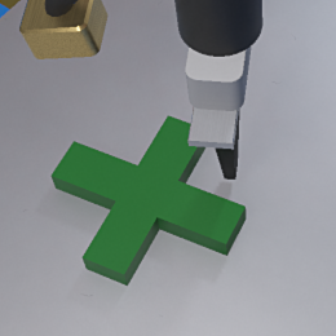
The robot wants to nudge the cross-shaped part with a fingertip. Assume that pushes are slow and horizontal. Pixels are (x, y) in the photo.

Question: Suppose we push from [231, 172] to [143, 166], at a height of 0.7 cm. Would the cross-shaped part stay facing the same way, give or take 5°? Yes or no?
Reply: No
